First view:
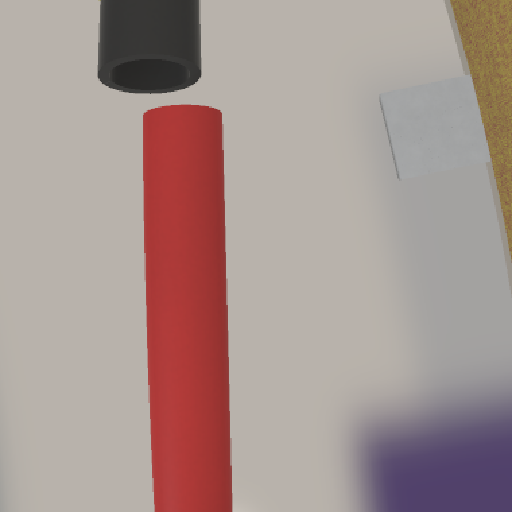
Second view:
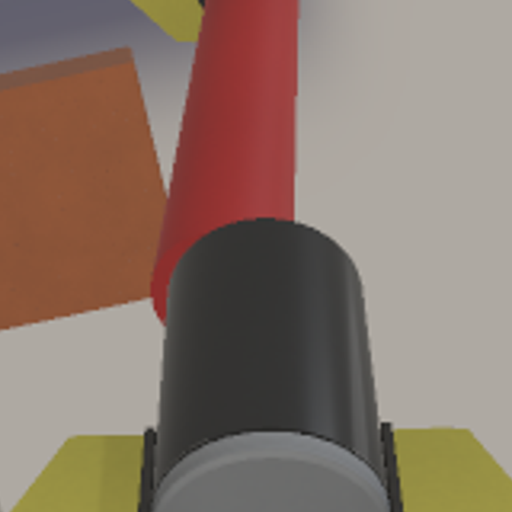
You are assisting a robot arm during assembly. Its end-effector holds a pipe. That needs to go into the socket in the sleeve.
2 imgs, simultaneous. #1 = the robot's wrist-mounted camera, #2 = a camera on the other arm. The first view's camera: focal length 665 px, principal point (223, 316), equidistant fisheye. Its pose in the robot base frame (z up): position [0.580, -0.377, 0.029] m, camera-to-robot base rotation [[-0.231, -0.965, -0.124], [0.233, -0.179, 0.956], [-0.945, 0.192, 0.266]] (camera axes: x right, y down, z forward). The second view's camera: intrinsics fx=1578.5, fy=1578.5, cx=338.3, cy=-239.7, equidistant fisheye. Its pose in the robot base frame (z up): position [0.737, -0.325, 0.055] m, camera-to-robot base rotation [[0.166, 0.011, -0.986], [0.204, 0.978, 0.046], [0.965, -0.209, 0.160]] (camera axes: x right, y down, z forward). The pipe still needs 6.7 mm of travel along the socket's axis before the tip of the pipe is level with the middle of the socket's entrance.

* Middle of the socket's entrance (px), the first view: (149, 75)
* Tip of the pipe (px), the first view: (182, 115)
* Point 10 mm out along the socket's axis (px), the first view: (149, 132)
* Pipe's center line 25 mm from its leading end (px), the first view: (185, 269)
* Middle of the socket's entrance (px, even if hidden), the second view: (265, 300)
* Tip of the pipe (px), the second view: (221, 293)
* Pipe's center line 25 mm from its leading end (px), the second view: (233, 177)
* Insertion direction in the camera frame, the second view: [0.05, 0.24, -0.97]
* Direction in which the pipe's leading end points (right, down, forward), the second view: [0.02, 0.18, -0.98]
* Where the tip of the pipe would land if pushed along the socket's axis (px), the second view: (220, 335)
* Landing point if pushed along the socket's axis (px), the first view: (181, 77)

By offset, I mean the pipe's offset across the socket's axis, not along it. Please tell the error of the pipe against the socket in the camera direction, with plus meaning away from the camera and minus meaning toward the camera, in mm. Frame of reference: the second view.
+3.8 mm

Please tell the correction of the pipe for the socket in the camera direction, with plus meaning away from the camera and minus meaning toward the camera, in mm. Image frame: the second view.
-3.8 mm

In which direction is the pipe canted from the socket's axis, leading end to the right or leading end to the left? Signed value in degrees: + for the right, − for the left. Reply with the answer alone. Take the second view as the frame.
-2

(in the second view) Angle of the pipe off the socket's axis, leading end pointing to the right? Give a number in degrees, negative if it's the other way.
-2

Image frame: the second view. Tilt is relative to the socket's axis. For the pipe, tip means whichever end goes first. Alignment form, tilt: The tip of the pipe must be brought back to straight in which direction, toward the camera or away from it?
The tip must be brought back 4° away from the camera.

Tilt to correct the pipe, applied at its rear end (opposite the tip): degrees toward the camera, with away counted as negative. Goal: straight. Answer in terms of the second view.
4°

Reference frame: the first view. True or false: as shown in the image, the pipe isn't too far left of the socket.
True

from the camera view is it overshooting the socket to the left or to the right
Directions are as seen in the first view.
to the right
